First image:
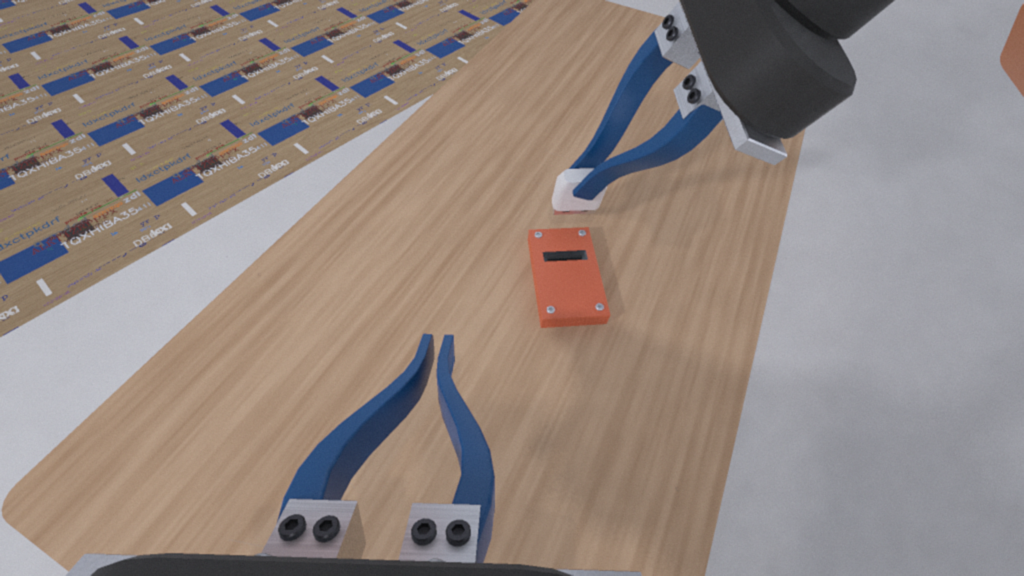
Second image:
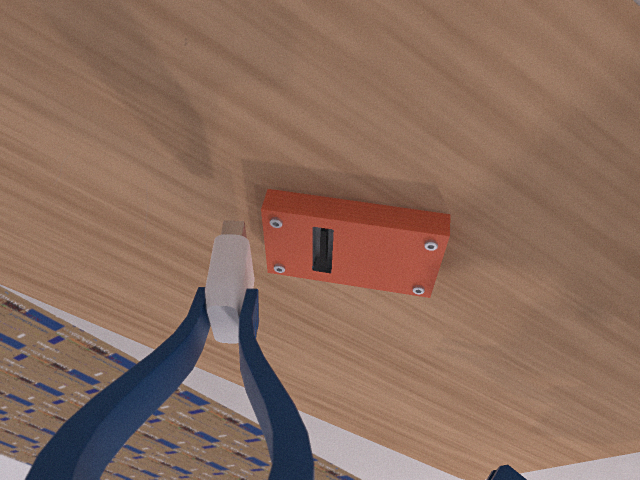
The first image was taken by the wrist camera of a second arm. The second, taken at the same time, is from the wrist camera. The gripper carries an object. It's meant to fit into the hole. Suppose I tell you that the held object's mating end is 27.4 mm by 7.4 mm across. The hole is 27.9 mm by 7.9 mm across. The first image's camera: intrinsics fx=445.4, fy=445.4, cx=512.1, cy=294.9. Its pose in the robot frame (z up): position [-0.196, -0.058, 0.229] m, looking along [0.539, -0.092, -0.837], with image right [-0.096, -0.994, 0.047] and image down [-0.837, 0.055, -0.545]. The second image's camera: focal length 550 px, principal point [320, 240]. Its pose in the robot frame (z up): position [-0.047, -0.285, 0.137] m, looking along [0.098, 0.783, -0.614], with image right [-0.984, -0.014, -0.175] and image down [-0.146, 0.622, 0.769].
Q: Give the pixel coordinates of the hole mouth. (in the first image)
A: [565, 255]
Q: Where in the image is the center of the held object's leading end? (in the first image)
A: [573, 209]
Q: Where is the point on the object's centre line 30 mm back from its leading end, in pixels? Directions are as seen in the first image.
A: [583, 179]
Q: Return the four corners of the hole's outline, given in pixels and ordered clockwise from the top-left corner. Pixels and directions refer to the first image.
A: [542, 251], [585, 249], [588, 259], [544, 261]
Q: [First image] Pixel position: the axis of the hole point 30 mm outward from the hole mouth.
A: [572, 223]
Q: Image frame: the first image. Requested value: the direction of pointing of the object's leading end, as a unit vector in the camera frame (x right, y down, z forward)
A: [-0.07, 0.41, 0.91]
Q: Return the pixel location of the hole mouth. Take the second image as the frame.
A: [322, 251]
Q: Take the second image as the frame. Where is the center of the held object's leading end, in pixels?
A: [237, 244]
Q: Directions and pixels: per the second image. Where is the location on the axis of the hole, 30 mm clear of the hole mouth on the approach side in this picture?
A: [307, 318]
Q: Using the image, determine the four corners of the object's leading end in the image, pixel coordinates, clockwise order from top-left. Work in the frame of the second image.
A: [223, 219], [244, 220], [251, 267], [231, 266]
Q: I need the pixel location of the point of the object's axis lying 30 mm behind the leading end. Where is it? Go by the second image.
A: [227, 315]
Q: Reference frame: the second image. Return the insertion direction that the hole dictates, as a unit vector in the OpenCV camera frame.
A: [0.18, -0.77, 0.61]
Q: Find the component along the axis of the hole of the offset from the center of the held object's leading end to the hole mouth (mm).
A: 9.5 mm
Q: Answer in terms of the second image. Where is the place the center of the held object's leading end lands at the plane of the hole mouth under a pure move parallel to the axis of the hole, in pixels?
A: [244, 225]
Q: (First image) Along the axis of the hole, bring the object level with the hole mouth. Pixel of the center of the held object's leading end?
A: [571, 219]
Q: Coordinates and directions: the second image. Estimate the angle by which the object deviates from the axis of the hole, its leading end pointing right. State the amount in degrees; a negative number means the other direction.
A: -8
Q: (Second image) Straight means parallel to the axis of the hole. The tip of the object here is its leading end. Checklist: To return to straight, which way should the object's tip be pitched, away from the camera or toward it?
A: The tip should be pitched 2° toward the camera.
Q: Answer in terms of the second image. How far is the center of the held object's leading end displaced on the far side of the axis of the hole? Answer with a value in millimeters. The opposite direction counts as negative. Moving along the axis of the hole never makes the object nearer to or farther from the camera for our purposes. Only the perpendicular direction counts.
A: -2.5
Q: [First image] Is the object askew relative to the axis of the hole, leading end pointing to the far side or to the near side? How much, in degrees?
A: Far side, 8°
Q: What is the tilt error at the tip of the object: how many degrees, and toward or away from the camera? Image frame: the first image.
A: 8° away from the camera
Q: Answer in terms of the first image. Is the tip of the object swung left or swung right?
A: It's swung left.
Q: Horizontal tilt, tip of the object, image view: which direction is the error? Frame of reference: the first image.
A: Left
